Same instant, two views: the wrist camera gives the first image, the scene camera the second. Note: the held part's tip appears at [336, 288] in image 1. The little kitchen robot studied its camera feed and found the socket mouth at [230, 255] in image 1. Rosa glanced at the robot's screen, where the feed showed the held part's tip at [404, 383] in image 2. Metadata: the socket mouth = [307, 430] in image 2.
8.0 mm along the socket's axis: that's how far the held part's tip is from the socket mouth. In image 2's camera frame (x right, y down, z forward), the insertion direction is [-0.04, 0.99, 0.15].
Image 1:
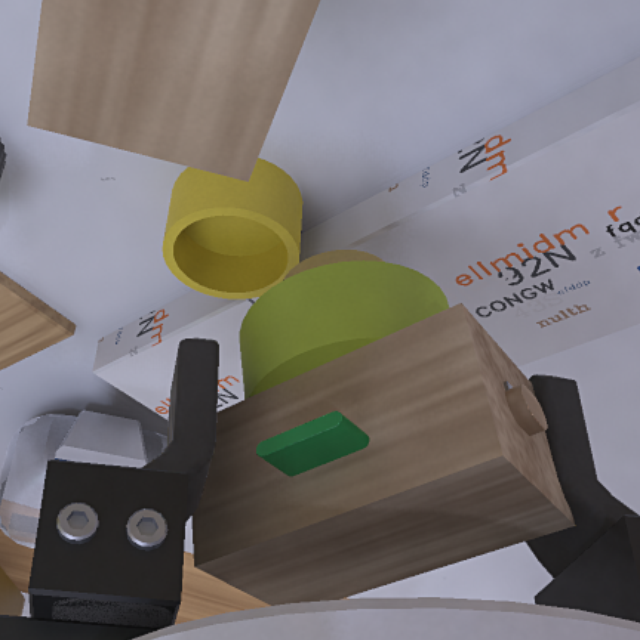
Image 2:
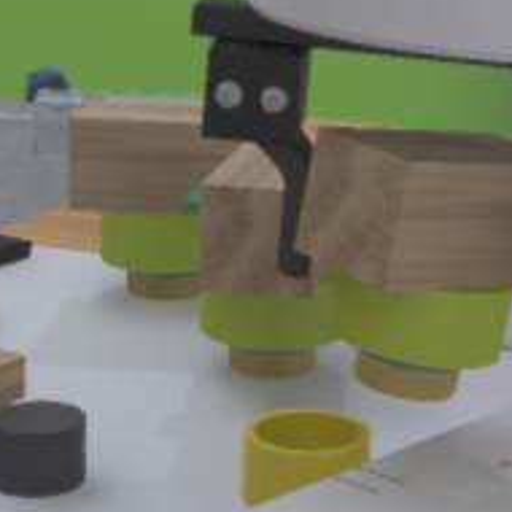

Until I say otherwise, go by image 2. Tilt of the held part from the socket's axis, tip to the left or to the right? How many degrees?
left, 9 degrees
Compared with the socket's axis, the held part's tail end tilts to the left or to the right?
right
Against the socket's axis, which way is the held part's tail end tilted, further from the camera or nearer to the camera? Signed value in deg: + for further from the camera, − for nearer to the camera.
+2
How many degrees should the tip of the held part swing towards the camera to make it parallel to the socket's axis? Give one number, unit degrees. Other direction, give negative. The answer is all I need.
-2
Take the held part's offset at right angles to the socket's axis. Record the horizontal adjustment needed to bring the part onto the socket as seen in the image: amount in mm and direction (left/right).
17.7 mm left
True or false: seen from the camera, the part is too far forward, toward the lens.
False
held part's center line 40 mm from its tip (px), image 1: [374, 506]
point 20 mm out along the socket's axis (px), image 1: [219, 349]
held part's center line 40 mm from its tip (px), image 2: [445, 177]
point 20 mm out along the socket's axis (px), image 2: [310, 326]
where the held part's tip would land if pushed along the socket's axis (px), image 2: [402, 424]
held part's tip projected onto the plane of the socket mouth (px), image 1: [337, 251]
